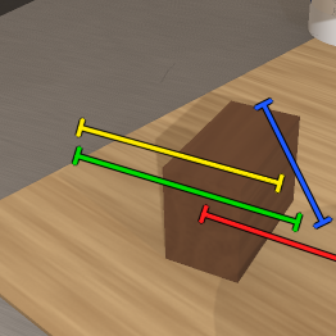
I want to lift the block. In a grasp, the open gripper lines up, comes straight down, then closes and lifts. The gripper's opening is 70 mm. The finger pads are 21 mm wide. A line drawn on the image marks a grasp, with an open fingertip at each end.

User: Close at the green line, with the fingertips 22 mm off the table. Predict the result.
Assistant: It's held firmly, and lifts cleanly.
